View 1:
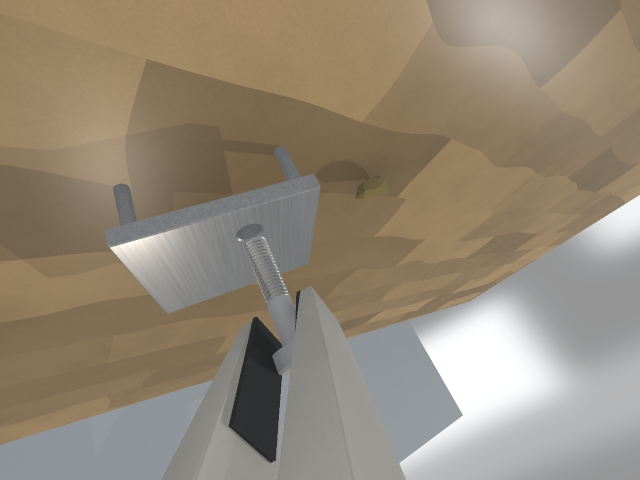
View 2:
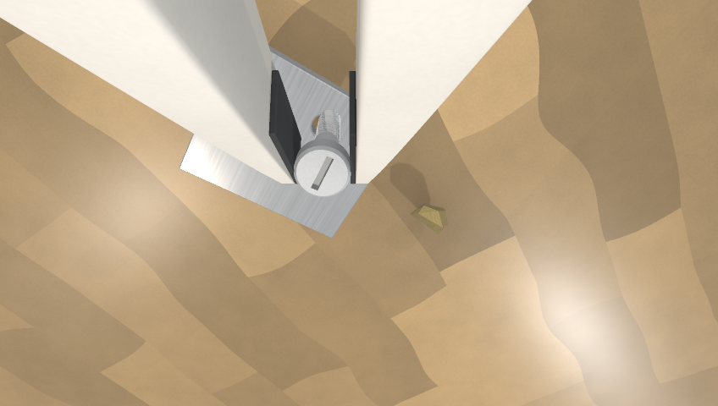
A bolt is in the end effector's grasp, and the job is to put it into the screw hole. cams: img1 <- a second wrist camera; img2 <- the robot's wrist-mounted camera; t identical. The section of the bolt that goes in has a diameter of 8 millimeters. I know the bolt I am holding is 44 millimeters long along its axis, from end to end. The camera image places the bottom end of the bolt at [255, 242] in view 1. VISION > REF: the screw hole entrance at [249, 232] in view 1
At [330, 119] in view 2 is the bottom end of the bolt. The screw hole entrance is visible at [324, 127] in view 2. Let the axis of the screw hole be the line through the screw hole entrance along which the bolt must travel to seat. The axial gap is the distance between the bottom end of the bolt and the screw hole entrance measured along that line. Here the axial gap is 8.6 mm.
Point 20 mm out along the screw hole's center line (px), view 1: [268, 278]
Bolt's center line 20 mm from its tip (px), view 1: [275, 293]
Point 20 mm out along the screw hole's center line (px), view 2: [320, 147]
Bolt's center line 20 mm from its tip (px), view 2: [327, 140]
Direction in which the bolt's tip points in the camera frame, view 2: [-0.03, -0.50, 0.86]
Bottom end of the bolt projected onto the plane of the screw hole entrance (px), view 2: [331, 112]
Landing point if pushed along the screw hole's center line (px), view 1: [247, 223]

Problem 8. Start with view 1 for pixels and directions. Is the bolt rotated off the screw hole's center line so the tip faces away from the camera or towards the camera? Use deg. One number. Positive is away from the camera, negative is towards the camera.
0

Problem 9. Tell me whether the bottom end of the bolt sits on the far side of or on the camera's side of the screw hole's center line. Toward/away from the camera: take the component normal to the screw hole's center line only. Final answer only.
Camera's side

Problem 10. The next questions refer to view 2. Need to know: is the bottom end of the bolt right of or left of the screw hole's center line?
Right
